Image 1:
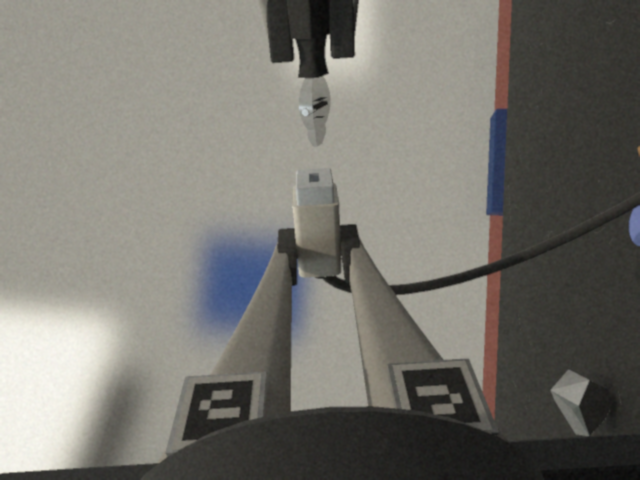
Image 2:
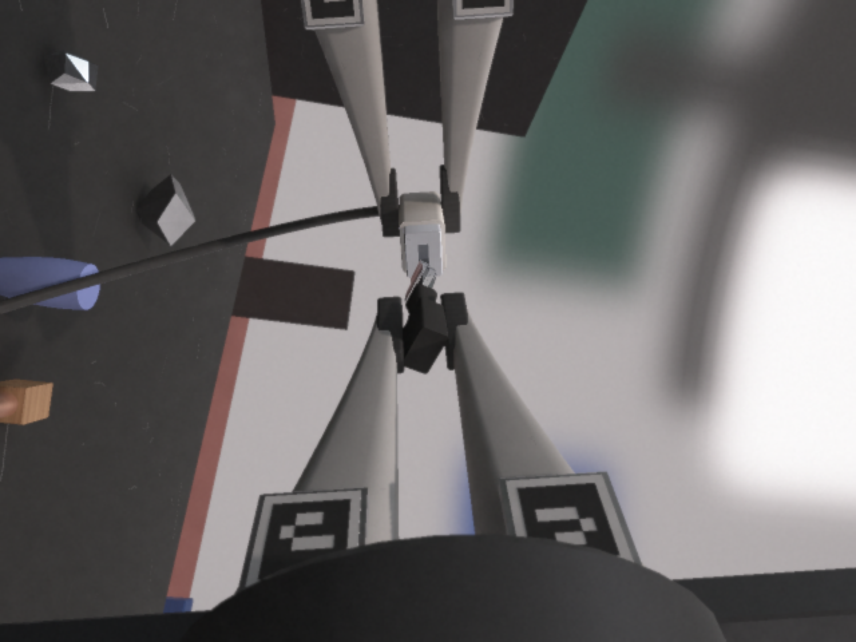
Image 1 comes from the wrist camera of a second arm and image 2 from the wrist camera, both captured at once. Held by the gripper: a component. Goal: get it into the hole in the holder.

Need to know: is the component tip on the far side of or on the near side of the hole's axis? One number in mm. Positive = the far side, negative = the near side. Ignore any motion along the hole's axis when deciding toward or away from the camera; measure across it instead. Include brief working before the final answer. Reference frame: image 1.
Image 1: tip at x=317, y=145, hole at x=314, y=177
Image 2: tip at x=419, y=266, hole at x=423, y=255
Let g be the gap along the axis, d the offset away from image 1's camera, and s the offset to the right in image 1
s ≈ 1.7 mm
In image 1 it looks 9.8 mm out along the axis: 0.93 g + 0.38 d = 9.8
In image 2 it looks 3.3 mm out along the axis: 0.43 g + 0.9 d - 0.03 s = 3.3
Solving: g = 11.2 mm, d = -1.6 mm
Answer: -1.6

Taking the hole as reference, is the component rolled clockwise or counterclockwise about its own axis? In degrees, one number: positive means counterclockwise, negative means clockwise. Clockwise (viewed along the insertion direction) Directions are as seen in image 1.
-29

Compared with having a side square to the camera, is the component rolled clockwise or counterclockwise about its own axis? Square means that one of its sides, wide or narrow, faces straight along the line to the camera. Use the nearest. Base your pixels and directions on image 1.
clockwise

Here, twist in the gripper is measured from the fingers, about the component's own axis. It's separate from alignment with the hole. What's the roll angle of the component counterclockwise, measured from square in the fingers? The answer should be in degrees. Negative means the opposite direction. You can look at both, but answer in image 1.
-29

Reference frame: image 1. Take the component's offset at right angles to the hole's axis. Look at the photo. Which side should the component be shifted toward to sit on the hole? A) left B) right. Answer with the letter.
A

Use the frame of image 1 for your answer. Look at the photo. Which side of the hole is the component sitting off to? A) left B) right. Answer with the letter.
B
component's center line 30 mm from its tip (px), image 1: x=311, y=37
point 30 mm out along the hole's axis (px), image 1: x=307, y=80
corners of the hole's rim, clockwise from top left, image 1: x=308, y=173, x=318, y=172, x=319, y=181, x=309, y=182
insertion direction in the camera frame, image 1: [0.06, 0.86, 0.51]
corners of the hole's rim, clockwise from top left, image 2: x=417, y=245, x=428, y=244, x=429, y=265, x=419, y=266
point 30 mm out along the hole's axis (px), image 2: x=427, y=302
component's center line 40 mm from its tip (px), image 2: x=424, y=340
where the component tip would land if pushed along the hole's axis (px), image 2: x=418, y=250
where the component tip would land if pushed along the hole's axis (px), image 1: x=319, y=179
